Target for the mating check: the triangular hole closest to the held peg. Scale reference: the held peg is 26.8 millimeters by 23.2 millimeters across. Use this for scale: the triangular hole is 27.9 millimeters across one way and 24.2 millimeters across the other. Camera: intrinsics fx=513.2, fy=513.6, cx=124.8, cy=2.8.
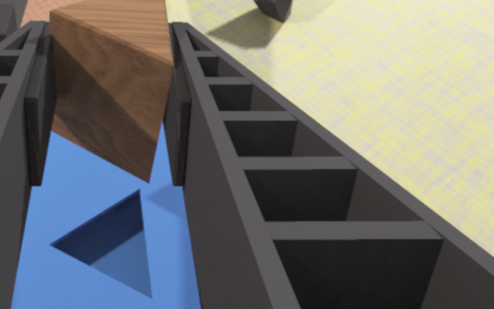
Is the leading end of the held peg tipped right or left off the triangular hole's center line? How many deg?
left, 2°

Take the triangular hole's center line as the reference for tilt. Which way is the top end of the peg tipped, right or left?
It's tipped right.

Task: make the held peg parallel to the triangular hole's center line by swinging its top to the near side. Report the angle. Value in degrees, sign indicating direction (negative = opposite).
1

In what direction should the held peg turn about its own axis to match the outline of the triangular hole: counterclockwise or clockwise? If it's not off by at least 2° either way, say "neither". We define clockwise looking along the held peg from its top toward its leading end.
counterclockwise

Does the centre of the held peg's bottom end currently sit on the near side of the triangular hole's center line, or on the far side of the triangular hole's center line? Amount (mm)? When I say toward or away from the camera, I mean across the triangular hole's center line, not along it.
far side, 14.7 mm

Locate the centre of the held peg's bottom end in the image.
[114, 134]

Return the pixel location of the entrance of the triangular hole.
[113, 241]

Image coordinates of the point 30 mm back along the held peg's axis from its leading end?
[124, 44]

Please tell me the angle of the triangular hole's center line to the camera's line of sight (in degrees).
26°

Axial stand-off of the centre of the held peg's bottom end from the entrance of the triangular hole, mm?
23.6 mm

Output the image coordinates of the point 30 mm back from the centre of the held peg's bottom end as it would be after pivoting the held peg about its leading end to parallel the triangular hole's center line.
[119, 46]

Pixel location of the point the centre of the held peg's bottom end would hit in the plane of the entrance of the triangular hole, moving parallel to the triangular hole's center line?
[111, 186]

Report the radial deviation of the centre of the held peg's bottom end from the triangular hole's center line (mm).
14.8 mm
